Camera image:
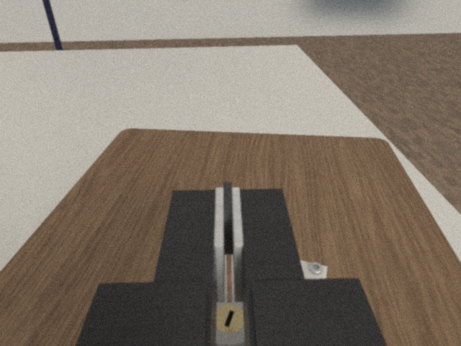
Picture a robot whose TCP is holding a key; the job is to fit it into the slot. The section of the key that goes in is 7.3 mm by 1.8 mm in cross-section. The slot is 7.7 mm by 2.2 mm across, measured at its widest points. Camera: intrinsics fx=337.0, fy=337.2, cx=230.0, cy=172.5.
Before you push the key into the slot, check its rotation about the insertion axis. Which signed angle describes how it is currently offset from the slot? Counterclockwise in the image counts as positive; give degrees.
+19°
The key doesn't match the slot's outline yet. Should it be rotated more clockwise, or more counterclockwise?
It should be rotated more clockwise.
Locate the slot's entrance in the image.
(229,318)
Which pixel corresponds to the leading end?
(229,300)
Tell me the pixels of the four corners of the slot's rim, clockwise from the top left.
(229,310), (234,311), (228,327), (223,325)
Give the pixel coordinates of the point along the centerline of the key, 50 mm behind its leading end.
(227,202)
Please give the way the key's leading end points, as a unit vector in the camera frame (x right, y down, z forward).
[0.01, 0.84, 0.55]
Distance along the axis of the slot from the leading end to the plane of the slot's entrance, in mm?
11.5 mm
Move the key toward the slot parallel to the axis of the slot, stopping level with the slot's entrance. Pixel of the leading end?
(229,317)
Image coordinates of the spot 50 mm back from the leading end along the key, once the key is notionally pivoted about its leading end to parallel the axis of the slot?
(227,202)
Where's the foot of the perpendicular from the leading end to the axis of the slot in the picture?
(229,301)
